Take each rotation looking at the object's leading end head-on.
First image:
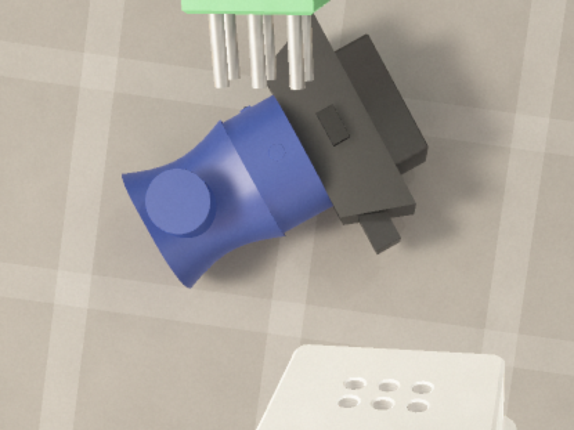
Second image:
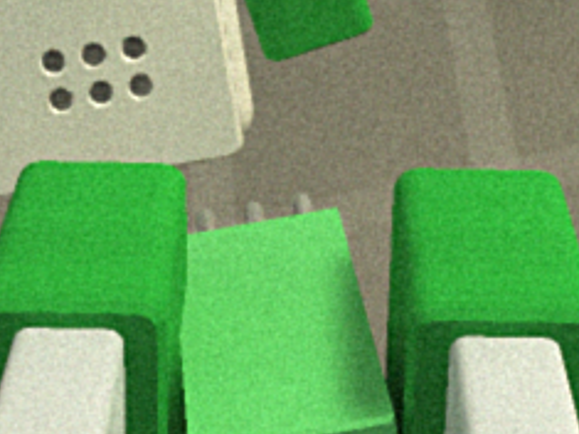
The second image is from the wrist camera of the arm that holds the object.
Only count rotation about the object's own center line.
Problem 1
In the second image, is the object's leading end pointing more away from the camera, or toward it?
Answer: away

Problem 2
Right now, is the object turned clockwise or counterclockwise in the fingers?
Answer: clockwise
